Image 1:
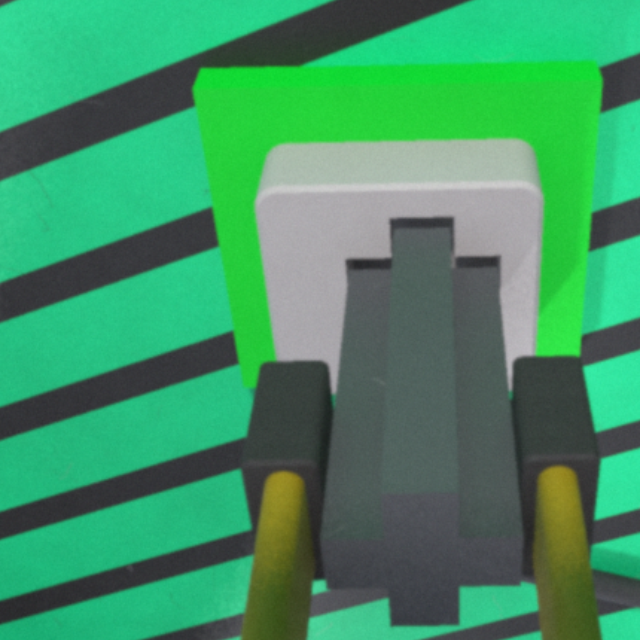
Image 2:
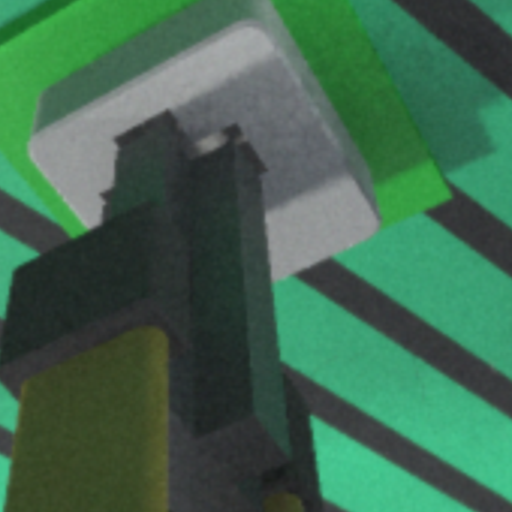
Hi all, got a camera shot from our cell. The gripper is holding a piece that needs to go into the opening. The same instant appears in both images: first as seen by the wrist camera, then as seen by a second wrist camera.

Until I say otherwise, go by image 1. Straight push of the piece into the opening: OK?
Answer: Yes. It's lined up and straight, so slide it straight in.

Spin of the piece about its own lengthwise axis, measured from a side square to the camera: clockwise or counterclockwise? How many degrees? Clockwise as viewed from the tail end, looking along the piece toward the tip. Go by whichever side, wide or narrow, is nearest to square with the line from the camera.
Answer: 2 degrees counterclockwise
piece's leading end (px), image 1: (423, 291)
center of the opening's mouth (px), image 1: (423, 283)
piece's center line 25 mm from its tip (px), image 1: (423, 388)
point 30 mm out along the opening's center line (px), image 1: (424, 401)
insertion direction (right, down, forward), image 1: [-0.01, -0.62, 0.79]
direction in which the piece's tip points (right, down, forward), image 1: [-0.01, -0.61, 0.79]
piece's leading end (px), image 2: (181, 193)
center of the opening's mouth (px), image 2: (182, 182)
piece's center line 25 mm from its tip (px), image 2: (181, 294)
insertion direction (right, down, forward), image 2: [-0.01, -0.62, 0.79]
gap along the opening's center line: 2.8 mm
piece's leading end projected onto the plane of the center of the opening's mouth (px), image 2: (181, 183)
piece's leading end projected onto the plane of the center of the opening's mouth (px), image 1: (423, 281)
